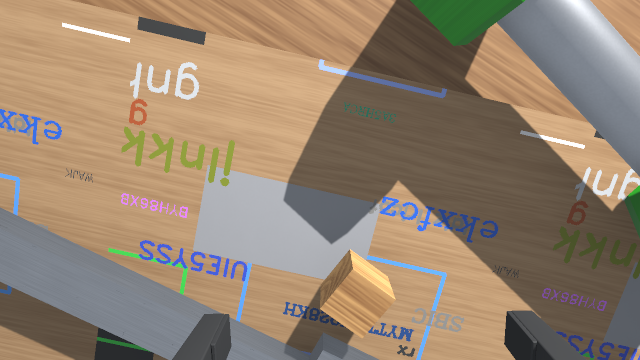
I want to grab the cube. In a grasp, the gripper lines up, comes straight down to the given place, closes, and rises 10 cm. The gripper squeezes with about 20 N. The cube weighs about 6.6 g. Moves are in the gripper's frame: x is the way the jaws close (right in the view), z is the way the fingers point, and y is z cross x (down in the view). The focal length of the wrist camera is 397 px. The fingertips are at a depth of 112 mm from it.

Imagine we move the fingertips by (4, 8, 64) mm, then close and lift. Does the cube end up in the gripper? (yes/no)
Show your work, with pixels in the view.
Open fingertips: (274, 264) and (448, 261)
Their height above the table: 7 mm
Way in: clear.
The fingers overlap it by 15 mm from their tips.
They meet a corner or a slope.
That's too steep for friction to hold.
Answer: no

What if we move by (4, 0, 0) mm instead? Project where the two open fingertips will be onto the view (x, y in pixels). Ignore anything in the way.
(243, 329) and (518, 327)

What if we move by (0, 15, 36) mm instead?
(255, 311) and (459, 309)
